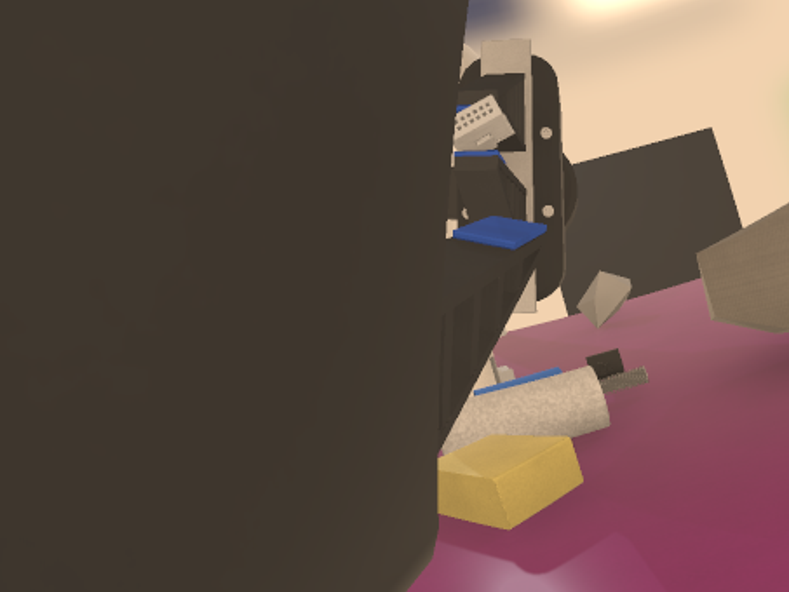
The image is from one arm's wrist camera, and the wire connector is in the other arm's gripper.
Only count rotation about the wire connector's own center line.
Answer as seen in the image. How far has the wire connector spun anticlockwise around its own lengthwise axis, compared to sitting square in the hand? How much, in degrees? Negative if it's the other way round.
28
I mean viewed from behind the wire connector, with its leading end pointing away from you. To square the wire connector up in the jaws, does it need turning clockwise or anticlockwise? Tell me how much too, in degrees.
Anticlockwise, 28°
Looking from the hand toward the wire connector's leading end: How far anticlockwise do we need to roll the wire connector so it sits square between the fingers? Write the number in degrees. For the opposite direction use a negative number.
28
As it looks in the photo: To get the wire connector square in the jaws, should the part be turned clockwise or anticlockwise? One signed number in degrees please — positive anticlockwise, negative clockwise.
-28
